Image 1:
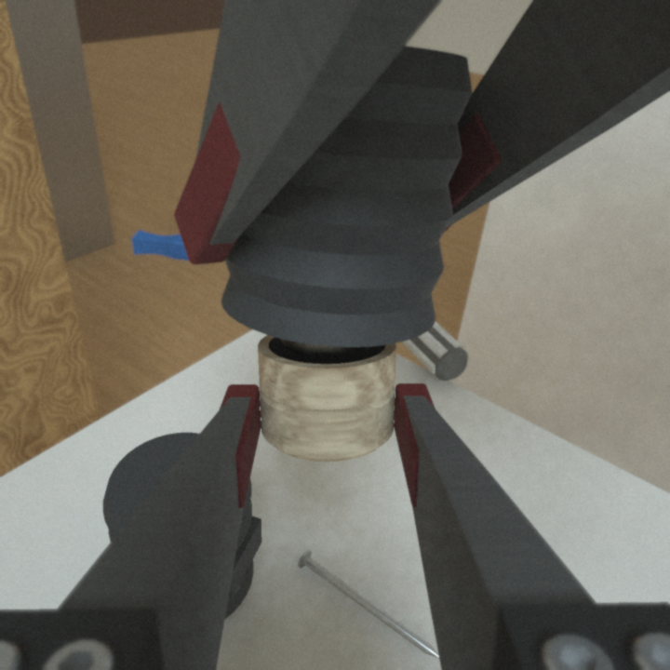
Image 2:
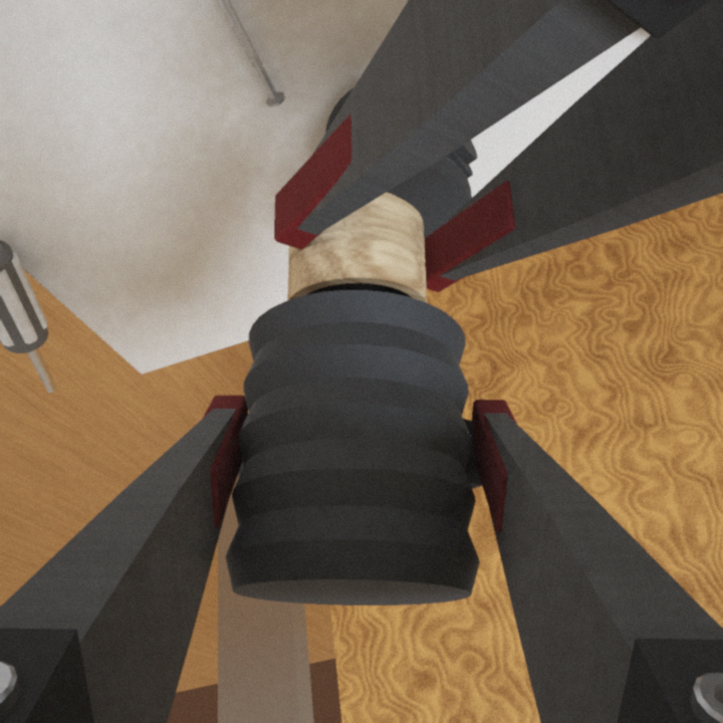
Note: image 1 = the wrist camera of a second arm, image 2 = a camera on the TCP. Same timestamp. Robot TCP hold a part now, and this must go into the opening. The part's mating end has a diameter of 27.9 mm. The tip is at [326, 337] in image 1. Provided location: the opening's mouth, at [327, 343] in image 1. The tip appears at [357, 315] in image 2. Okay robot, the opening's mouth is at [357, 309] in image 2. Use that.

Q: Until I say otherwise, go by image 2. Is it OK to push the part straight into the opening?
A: No. Swing the part's tail end 7° away from the camera, pivoting on its tip. Then push it straight in.
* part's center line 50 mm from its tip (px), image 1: [345, 120]
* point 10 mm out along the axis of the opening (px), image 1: [326, 303]
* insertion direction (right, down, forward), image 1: [0.00, 0.95, 0.31]
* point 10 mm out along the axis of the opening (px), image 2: [357, 348]
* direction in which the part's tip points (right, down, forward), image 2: [0.01, -0.90, 0.44]
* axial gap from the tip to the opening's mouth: 1.4 mm
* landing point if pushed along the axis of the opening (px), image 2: [357, 309]
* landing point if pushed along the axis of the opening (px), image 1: [326, 343]

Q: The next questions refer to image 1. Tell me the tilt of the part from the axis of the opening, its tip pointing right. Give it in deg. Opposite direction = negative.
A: -5
